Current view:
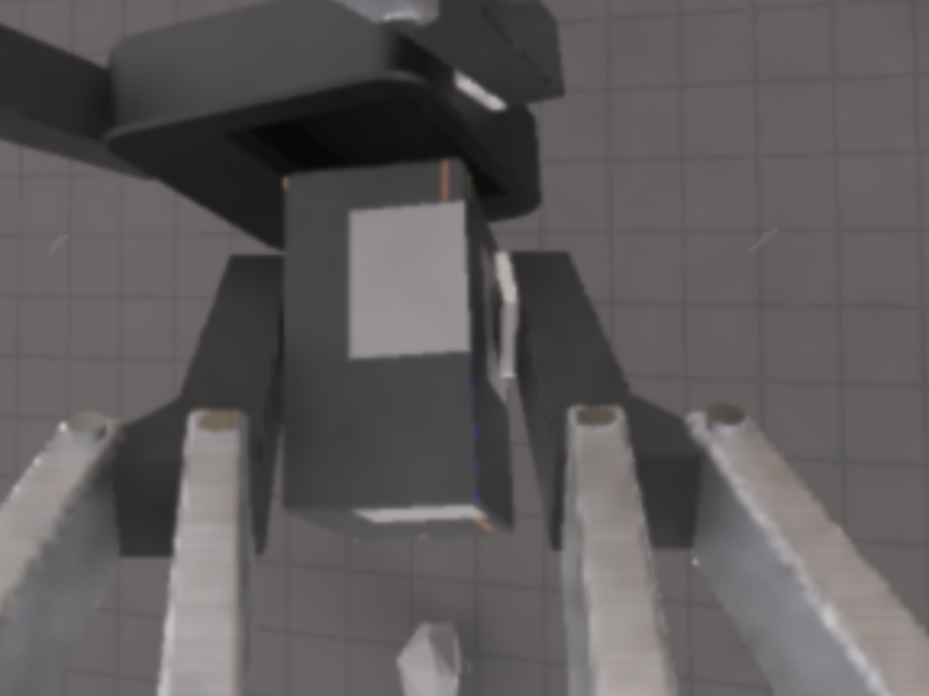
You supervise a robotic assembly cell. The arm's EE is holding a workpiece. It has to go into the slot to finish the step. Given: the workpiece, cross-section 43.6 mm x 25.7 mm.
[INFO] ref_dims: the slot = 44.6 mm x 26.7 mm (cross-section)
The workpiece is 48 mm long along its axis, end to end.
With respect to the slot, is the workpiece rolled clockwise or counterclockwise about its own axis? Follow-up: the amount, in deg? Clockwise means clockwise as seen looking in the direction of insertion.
clockwise, 13°
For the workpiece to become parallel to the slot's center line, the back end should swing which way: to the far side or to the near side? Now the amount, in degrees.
near side, 1°
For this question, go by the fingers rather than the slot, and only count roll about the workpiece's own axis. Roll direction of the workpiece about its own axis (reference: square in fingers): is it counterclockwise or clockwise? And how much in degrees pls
counterclockwise, 12°
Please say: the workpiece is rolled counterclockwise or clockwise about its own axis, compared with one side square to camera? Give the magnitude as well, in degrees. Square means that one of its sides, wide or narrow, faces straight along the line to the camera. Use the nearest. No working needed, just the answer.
counterclockwise, 11°
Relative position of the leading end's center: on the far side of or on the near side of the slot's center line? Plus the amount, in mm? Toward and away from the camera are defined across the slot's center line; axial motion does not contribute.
near side, 0.3 mm
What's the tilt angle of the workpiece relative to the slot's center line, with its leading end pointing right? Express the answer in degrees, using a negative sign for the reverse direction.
-1
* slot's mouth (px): (382, 172)
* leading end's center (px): (402, 213)
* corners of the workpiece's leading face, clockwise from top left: (291, 173), (457, 157), (495, 247), (358, 258)
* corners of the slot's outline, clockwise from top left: (238, 136), (401, 102), (507, 204), (367, 228)
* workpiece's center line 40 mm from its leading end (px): (408, 470)
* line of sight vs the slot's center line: 67°
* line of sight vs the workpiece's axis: 70°
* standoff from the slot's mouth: 7.2 mm
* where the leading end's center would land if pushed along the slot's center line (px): (401, 171)
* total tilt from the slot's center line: 1°
